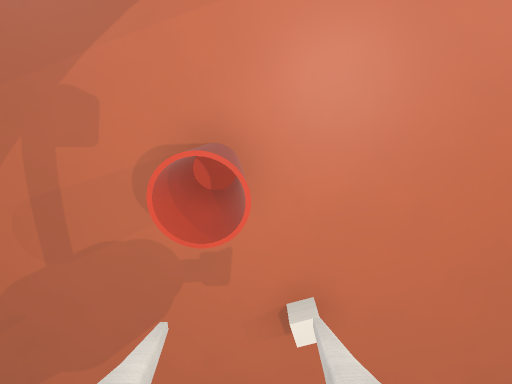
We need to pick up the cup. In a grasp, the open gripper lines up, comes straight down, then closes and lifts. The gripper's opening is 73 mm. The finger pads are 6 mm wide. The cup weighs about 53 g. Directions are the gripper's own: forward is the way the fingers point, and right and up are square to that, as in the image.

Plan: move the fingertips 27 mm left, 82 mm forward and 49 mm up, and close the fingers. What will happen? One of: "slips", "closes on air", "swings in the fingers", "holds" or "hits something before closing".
holds

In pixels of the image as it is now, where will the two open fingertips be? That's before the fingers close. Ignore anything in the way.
(152, 185) and (255, 182)

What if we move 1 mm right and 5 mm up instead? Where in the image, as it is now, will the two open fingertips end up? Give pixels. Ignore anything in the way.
(169, 317) and (315, 313)

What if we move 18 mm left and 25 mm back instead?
(110, 370) and (282, 365)

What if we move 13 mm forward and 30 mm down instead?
(180, 352) and (307, 348)

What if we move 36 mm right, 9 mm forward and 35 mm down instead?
(242, 363) and (370, 359)
